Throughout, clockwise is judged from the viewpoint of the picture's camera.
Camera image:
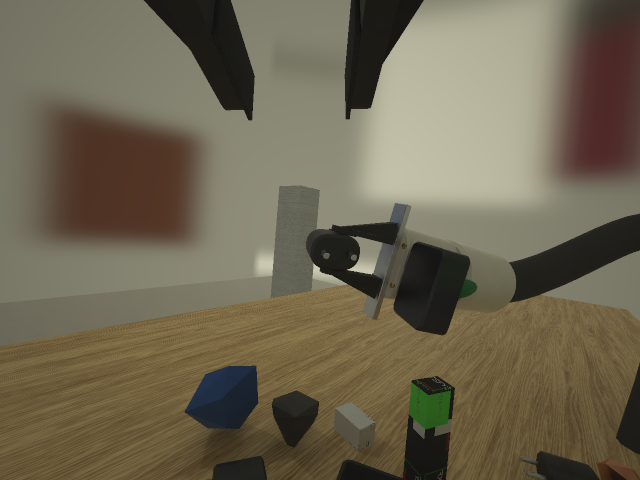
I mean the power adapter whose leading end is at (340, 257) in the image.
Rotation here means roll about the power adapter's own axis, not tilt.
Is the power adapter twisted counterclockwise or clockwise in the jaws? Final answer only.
Counterclockwise
